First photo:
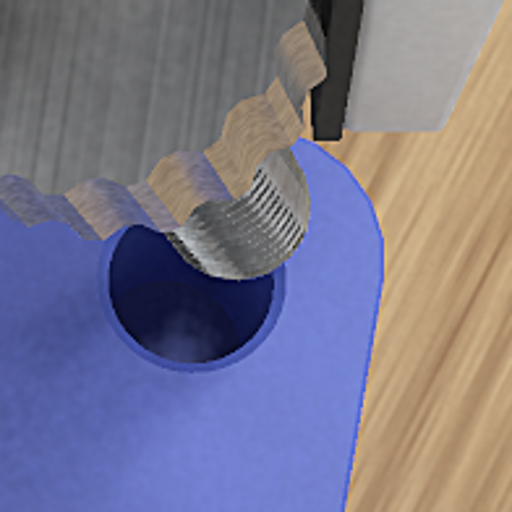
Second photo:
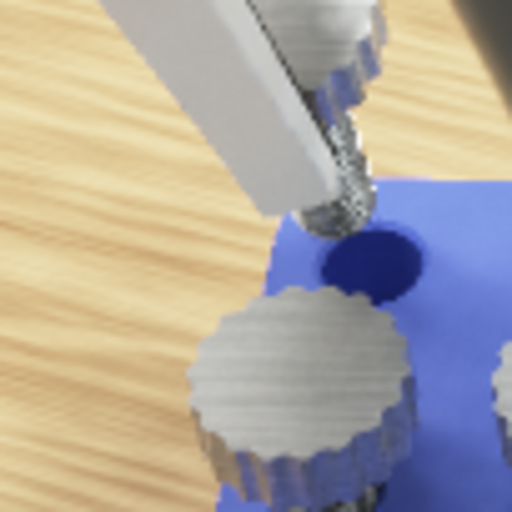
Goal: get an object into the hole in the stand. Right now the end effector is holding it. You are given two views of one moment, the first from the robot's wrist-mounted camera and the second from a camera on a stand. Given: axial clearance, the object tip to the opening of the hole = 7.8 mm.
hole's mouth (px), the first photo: [191, 278]
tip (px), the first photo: [240, 211]
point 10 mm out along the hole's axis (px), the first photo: [203, 245]
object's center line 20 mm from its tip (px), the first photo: [182, 123]
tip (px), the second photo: [335, 203]
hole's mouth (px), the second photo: [371, 263]
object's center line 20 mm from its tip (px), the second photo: [305, 121]
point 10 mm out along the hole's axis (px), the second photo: [358, 204]
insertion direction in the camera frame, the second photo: [0.09, 0.68, 0.72]
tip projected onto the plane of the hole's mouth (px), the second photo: [345, 248]
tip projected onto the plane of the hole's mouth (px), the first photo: [230, 238]
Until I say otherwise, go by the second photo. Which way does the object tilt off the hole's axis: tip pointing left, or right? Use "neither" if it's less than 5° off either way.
neither
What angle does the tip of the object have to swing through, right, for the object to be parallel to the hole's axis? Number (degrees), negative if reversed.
-3
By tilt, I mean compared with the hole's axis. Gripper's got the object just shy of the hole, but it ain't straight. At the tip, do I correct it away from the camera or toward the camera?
Toward
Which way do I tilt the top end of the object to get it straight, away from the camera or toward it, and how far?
Away from the camera, 15 degrees
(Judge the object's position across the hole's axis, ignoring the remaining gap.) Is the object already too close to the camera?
No
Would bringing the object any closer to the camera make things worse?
No
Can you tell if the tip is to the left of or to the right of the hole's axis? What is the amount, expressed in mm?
2.6 mm left
